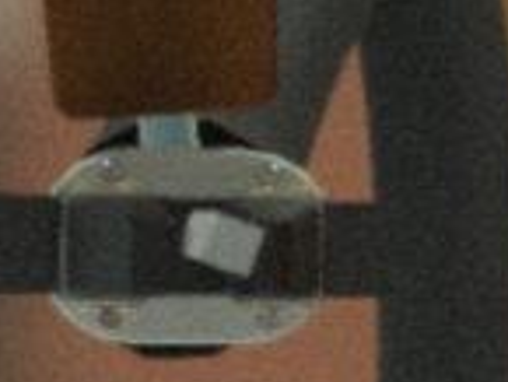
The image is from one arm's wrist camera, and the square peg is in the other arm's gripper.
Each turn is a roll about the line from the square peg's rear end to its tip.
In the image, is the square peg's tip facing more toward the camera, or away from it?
toward
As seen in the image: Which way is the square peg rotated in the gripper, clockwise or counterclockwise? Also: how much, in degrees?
19 degrees clockwise
